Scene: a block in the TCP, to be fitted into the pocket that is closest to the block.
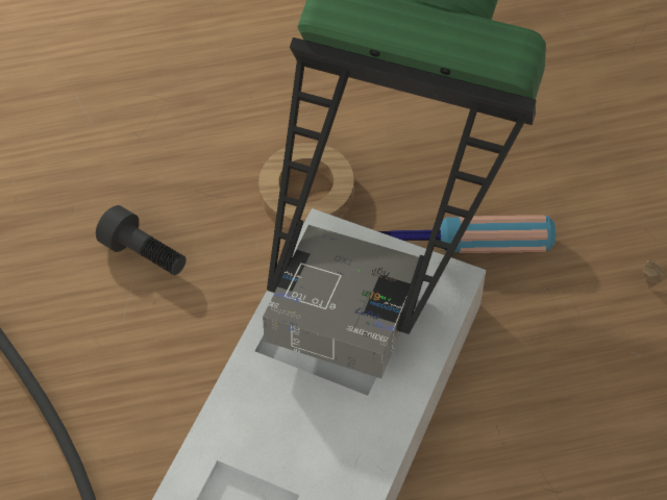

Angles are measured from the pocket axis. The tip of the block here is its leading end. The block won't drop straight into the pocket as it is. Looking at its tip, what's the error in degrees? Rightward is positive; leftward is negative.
-3°
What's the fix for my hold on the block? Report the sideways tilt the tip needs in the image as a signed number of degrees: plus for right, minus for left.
3°
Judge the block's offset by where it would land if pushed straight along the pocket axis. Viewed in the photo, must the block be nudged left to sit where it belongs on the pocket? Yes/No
Yes
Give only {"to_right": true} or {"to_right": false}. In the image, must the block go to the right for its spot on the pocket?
{"to_right": false}
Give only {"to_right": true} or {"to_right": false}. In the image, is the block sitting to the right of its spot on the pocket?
{"to_right": true}
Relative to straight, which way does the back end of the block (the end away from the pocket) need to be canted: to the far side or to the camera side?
Camera side
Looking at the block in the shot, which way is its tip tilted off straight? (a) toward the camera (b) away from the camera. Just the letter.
a
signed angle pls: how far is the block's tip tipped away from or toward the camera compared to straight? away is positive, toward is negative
-6°
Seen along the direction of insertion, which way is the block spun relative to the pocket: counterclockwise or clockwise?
It's spun counterclockwise.
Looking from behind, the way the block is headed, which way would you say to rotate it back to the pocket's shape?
Clockwise.
